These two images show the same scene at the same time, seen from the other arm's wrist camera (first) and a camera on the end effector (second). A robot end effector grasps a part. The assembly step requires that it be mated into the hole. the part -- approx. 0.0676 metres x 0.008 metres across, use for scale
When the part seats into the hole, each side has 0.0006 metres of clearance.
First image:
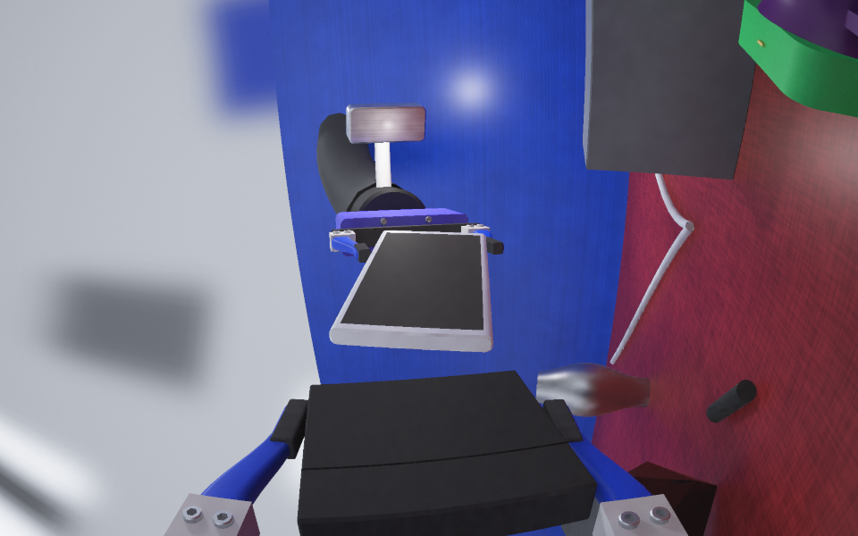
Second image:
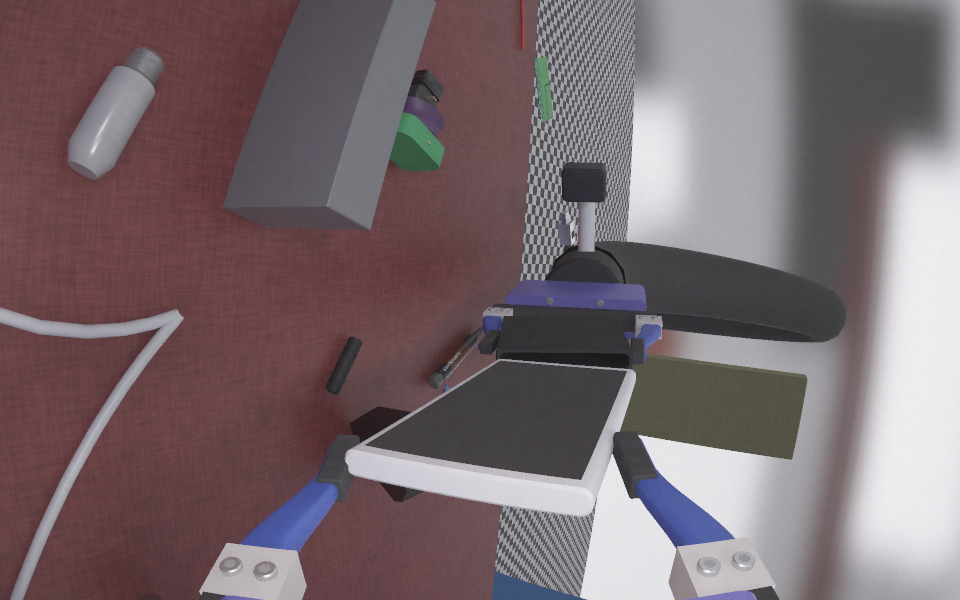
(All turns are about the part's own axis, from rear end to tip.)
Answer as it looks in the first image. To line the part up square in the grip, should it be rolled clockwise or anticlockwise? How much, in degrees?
clockwise, 1.9 deg
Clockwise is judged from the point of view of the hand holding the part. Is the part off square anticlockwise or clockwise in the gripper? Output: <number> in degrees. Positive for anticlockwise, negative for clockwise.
-1.9
